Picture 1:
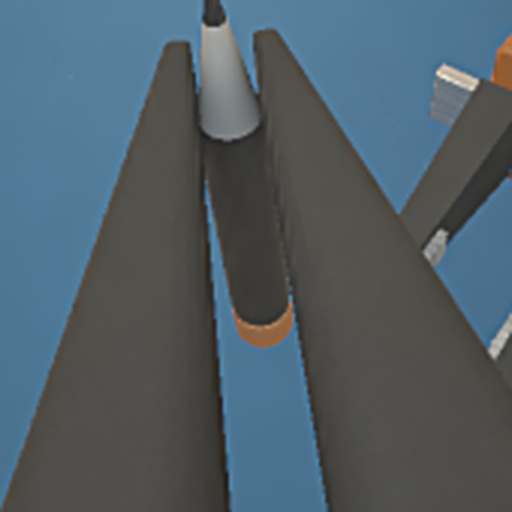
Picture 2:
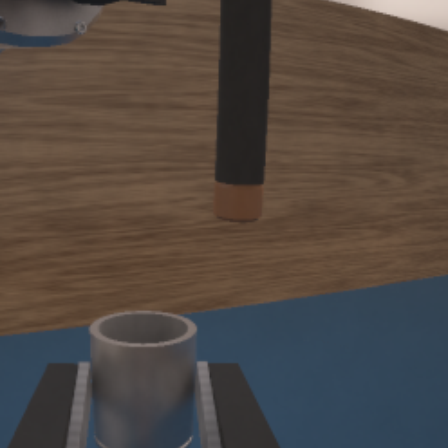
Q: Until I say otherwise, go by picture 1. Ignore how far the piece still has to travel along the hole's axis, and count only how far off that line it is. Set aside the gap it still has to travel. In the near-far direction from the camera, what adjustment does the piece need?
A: Move it nearer the camera.
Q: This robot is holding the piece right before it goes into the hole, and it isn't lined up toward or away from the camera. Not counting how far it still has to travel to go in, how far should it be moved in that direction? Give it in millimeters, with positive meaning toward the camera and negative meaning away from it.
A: +4.3 mm
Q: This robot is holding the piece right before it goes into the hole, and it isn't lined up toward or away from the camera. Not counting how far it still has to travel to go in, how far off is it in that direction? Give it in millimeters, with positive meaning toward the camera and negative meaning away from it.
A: -4.3 mm
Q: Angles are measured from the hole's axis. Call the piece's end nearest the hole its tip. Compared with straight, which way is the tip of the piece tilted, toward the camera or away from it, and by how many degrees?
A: Toward the camera, 4.8°
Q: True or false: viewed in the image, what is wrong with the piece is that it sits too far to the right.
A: False
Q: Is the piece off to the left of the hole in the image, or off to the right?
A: It's off to the left.
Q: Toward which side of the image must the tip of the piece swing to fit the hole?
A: Right
